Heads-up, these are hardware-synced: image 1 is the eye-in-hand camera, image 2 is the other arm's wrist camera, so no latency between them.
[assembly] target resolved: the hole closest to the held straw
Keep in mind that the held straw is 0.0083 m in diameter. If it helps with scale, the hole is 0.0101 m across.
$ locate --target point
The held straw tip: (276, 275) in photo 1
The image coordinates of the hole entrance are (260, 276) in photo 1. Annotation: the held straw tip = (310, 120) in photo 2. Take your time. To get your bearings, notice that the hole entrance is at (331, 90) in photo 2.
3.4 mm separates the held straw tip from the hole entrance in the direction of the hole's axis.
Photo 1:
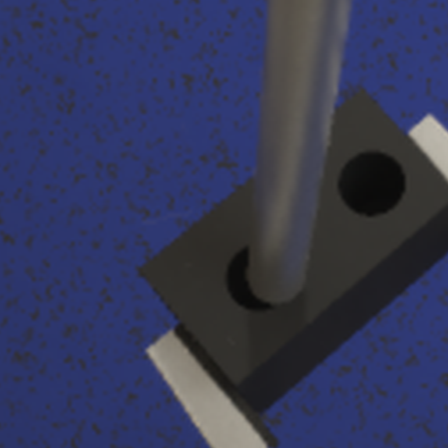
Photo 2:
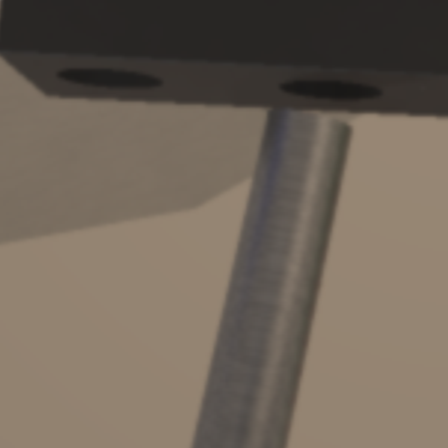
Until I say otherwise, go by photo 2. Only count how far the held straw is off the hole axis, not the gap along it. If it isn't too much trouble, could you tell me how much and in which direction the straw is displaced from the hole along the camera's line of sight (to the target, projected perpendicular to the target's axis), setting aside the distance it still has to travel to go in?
2 mm toward the camera
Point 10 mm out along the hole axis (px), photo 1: (253, 262)
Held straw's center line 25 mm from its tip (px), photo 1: (282, 223)
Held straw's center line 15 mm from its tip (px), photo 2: (275, 280)
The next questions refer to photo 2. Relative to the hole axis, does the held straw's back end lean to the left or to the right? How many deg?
8° left
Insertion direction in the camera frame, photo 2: [0.04, -0.95, 0.29]
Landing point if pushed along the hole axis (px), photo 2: (313, 85)
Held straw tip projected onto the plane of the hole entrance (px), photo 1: (278, 280)
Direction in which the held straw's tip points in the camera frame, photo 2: [0.17, -0.93, 0.33]
